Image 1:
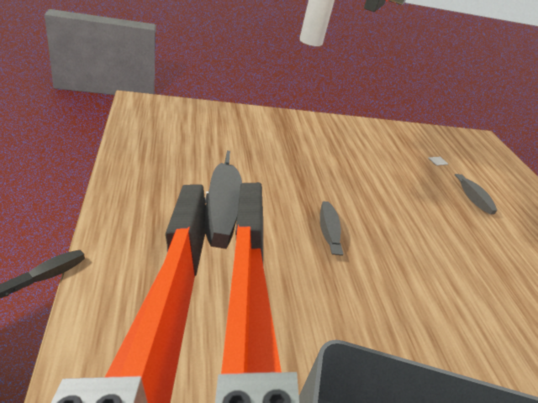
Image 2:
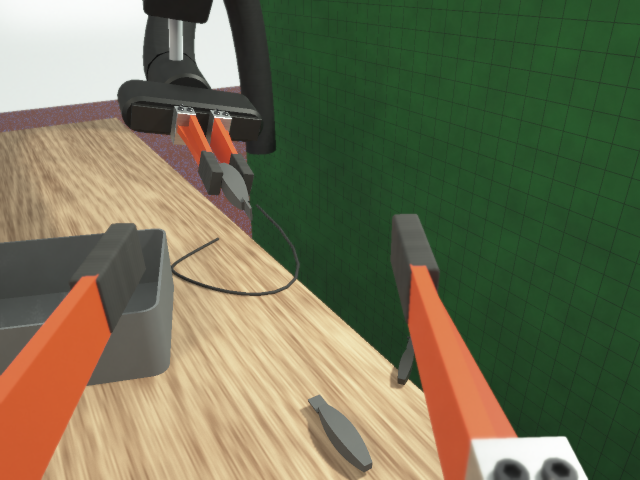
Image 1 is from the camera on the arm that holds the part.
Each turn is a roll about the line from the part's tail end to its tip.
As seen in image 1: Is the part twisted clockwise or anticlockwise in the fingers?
clockwise

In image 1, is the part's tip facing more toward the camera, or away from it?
away

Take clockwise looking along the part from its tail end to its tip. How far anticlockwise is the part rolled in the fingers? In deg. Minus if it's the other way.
-15
